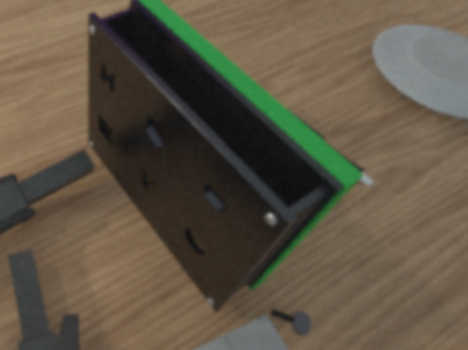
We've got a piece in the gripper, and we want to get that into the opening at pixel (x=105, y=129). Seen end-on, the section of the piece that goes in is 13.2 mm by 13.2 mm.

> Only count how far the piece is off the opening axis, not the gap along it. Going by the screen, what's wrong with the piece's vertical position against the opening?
It's low

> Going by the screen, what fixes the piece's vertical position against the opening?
Bring it higher

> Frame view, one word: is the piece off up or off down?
down

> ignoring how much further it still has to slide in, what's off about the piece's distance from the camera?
it's too far
